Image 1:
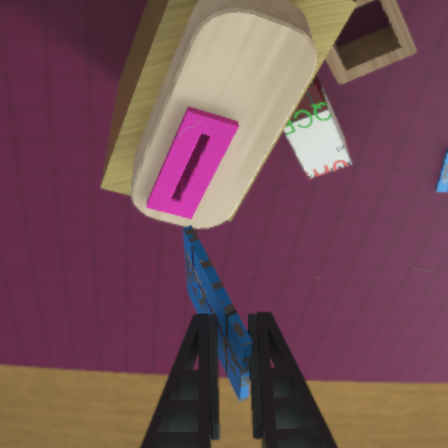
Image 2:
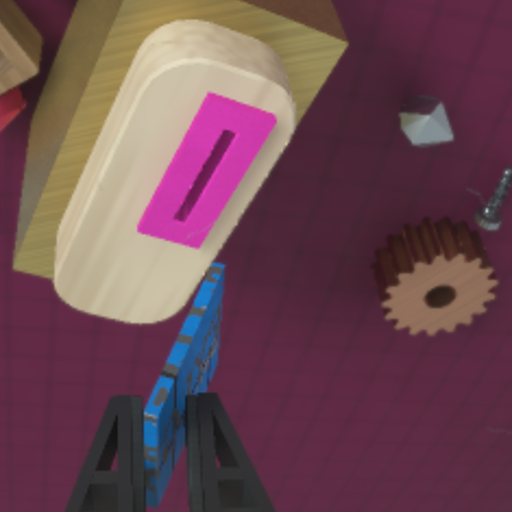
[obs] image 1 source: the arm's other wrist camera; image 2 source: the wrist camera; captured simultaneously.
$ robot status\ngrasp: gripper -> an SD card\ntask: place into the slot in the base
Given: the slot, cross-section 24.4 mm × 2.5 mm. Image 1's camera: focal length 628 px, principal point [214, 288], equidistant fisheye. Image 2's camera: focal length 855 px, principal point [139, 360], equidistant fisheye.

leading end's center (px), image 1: [189, 260]
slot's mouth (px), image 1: [189, 169]
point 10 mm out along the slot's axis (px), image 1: [189, 194]
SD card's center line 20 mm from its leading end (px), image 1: [223, 328]
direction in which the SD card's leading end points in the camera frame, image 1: [-0.38, -0.74, 0.55]
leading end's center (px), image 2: [215, 315]
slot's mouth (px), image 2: [203, 179]
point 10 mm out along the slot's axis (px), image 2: [207, 213]
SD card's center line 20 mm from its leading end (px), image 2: [177, 403]
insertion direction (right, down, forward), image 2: [-0.02, -0.78, 0.62]
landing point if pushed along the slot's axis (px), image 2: [202, 185]
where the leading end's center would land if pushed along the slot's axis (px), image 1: [190, 165]

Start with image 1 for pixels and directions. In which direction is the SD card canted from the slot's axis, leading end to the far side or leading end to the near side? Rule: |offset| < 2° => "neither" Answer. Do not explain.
neither

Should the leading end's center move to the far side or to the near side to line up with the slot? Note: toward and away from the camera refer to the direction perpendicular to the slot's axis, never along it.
far side

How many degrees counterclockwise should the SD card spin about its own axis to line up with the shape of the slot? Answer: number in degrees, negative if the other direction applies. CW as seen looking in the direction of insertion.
-23

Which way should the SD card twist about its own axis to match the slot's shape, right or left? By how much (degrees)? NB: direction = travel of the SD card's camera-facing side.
23° right

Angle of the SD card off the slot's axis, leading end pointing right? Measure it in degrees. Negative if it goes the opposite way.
-21

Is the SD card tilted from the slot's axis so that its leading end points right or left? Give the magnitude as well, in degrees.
21° left
